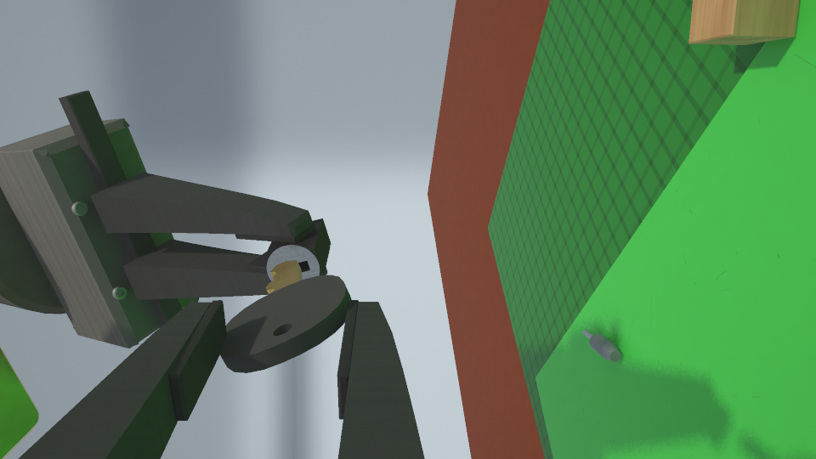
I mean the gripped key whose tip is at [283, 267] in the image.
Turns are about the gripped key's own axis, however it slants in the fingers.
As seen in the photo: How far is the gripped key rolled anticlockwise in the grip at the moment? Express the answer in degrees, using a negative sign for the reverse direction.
21.7
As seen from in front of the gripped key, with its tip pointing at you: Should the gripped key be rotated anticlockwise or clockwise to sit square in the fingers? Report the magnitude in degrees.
21.7° anticlockwise
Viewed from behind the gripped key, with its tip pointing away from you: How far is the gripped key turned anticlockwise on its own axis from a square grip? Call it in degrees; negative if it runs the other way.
21.7
